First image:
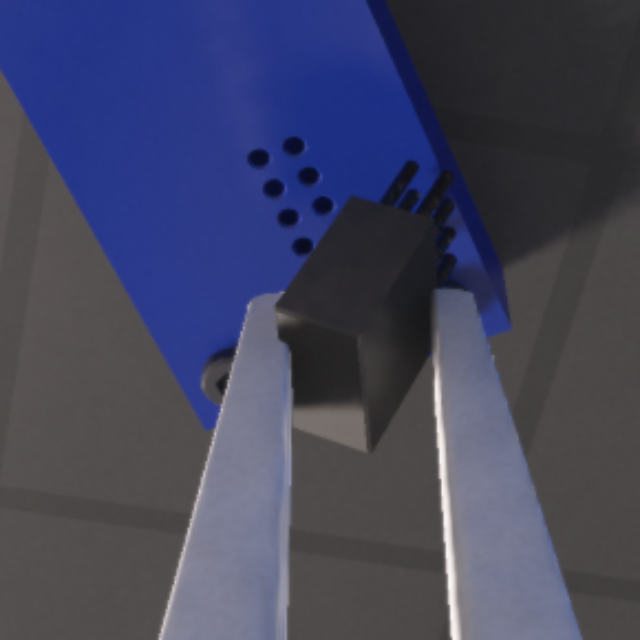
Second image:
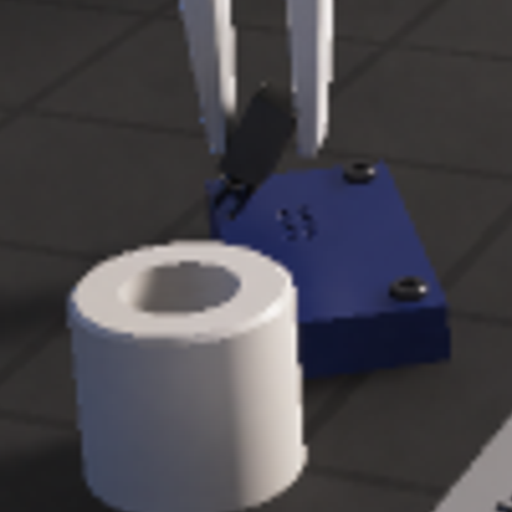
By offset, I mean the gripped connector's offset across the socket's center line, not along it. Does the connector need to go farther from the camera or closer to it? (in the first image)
Closer to the camera, by 0.6 mm.
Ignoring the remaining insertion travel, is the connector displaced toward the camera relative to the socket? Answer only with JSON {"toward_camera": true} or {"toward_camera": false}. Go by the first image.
{"toward_camera": false}
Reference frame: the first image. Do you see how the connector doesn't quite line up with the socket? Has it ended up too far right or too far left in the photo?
It's ended up too far right.
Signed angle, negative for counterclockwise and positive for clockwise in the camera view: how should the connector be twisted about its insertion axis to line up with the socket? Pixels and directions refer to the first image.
-21°
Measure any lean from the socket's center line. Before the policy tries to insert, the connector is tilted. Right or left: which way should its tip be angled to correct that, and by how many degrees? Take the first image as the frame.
Left, 27 degrees
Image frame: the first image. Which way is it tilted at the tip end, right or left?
right
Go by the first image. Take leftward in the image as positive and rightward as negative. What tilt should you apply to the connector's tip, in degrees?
27°
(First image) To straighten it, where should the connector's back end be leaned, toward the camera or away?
It should be leaned toward the camera.
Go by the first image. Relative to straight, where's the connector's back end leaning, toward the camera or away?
It's leaning away from the camera.
